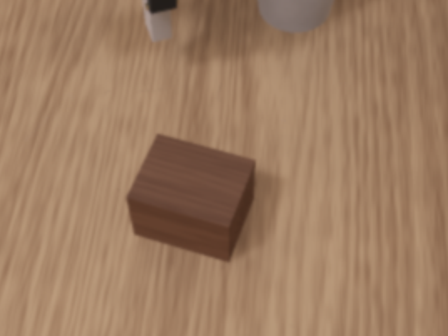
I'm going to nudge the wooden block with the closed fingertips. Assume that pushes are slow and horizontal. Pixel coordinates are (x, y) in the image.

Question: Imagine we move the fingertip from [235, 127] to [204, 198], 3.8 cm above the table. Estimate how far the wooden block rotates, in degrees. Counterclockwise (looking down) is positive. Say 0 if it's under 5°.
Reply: -45
